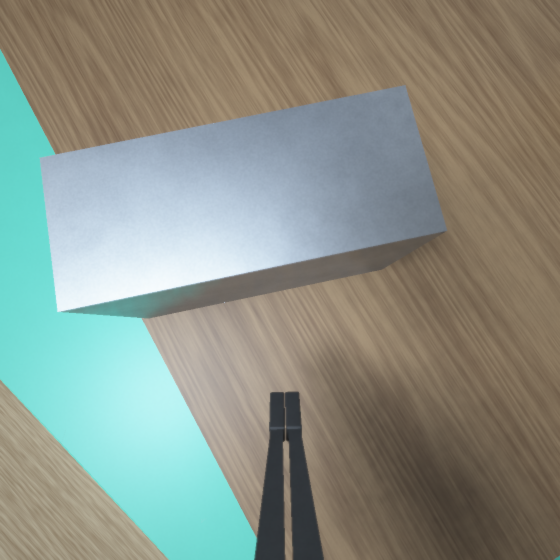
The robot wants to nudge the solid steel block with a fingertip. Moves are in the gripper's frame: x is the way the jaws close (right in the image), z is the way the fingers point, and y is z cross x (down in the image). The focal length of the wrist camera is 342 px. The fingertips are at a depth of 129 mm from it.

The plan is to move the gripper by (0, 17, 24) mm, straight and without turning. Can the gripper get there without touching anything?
Yes.

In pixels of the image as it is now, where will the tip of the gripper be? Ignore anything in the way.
(284, 385)
